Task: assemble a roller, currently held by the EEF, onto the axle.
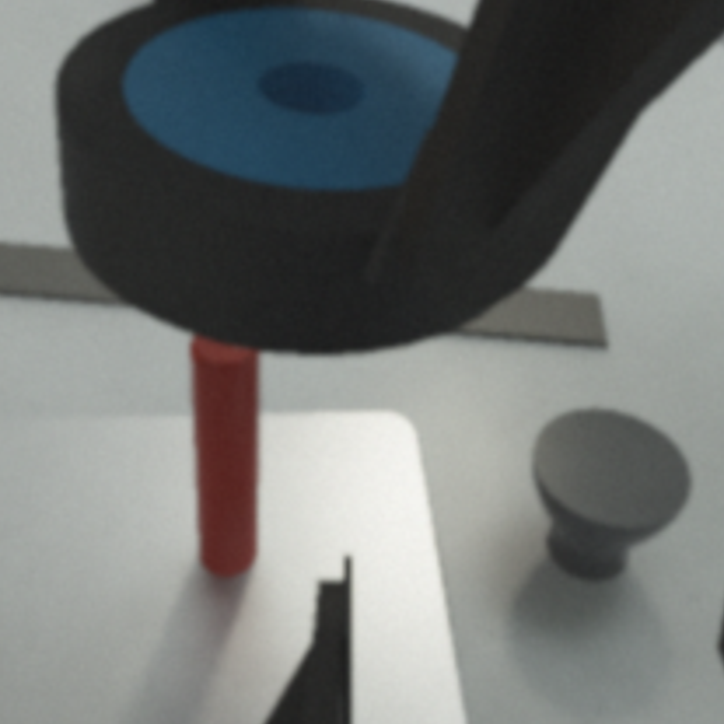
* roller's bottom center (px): (302, 206)
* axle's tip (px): (225, 341)
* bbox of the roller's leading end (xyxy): [63, 94, 530, 361]
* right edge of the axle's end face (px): (256, 341)
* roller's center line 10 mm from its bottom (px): (308, 126)
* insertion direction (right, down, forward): [-0.06, 0.80, 0.60]
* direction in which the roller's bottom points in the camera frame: [-0.10, 0.80, 0.59]
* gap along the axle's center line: 29.6 mm
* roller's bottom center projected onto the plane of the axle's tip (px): (294, 401)
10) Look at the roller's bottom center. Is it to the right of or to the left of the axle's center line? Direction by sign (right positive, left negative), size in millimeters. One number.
9.0
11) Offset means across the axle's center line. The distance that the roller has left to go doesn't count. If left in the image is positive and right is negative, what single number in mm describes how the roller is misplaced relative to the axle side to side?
-9.0 mm
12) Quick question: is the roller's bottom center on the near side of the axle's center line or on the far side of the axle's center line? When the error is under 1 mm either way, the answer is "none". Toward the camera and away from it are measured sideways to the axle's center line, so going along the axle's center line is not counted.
near side
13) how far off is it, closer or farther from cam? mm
closer, 11.2 mm
